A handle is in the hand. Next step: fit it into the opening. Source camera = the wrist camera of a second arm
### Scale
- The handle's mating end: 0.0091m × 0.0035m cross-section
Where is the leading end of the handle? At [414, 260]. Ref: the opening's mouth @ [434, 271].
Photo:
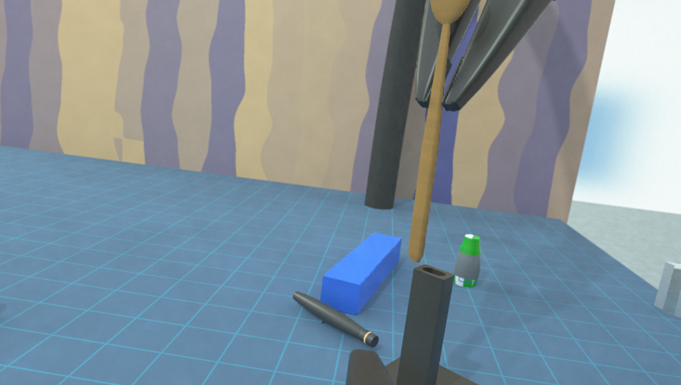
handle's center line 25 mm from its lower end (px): [421, 209]
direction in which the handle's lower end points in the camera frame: [-0.10, 0.98, 0.19]
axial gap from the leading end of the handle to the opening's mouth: 5.7 mm
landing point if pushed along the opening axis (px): [412, 271]
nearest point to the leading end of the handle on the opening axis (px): [435, 260]

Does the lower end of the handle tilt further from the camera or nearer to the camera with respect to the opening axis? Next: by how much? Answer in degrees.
0°

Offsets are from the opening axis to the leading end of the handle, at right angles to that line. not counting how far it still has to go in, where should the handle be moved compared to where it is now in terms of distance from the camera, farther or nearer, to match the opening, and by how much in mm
farther, 5.8 mm

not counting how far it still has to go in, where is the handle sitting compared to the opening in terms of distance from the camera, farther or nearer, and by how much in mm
nearer, 5.8 mm

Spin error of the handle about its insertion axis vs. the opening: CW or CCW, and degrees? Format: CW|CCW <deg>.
CW 16

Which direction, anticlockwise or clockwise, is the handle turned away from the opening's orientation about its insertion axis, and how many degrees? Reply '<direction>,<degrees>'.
clockwise,16

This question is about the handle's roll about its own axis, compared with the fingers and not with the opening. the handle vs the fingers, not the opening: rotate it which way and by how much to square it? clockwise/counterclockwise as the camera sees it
counterclockwise, 16°

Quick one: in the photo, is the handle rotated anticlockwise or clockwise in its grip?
It's rotated clockwise in its grip.

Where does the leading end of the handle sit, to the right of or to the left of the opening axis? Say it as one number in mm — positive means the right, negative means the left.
-9.7

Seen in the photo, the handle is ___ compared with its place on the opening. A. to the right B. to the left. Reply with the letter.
B
